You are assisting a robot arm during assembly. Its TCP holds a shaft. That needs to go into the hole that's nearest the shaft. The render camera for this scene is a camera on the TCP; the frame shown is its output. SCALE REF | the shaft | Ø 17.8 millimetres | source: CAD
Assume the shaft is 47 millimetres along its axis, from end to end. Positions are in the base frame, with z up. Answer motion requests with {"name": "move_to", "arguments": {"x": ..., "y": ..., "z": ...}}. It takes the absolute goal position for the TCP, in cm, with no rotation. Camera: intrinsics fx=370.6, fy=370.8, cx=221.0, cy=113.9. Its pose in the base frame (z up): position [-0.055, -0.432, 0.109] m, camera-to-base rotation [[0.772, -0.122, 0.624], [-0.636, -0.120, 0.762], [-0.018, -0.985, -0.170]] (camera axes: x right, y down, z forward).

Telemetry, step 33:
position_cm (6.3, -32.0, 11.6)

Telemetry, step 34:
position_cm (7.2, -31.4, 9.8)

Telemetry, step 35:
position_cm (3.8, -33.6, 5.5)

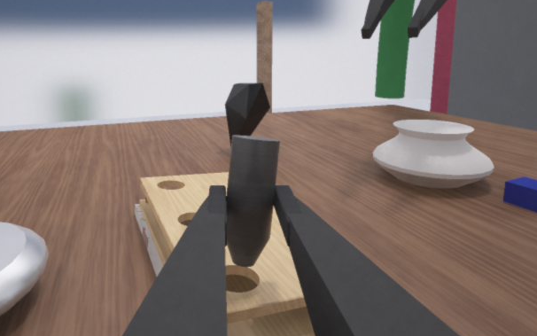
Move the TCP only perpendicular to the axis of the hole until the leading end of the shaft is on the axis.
{"name": "move_to", "arguments": {"x": 3.7, "y": -33.3, "z": 5.5}}

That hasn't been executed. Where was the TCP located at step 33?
(6.3, -32.0, 11.6)
